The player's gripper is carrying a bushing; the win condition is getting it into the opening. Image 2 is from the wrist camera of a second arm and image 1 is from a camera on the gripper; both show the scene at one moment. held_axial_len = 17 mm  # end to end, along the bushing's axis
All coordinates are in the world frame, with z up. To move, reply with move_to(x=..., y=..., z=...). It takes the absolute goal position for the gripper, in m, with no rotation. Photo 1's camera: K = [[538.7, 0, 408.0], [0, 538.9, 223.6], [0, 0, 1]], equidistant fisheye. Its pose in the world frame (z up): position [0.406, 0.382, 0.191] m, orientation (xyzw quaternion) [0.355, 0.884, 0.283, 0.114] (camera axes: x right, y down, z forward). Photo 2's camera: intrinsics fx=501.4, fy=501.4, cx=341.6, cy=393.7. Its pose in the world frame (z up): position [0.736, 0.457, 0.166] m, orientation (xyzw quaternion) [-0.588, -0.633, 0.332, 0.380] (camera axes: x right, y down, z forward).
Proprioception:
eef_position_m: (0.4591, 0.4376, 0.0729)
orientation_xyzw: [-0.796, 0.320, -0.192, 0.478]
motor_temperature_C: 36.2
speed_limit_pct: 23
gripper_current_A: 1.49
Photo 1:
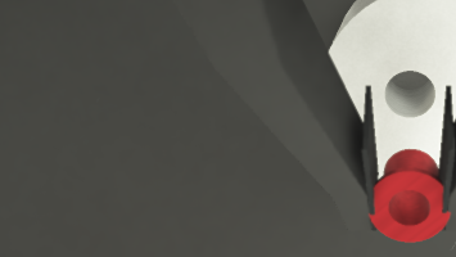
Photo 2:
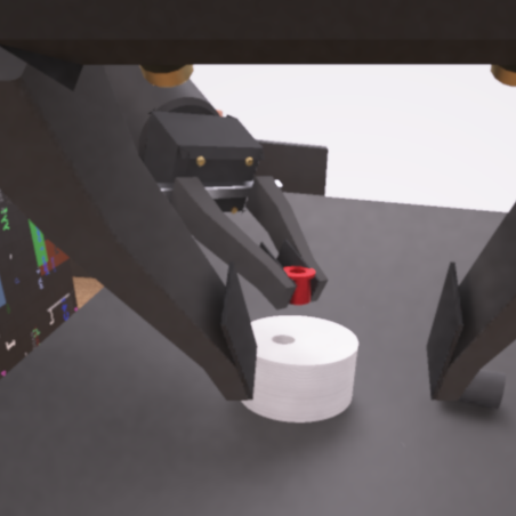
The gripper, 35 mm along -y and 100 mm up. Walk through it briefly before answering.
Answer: Now at (0.4591, 0.4376, 0.0729)
Move by (0.0000, -0.0350, 0.1000)
x: 0.4591 + 0.0000 = 0.4591
y: 0.4376 - 0.0350 = 0.4026
z: 0.0729 + 0.1000 = 0.1729
Answer: move_to(x=0.4591, y=0.4026, z=0.1729)
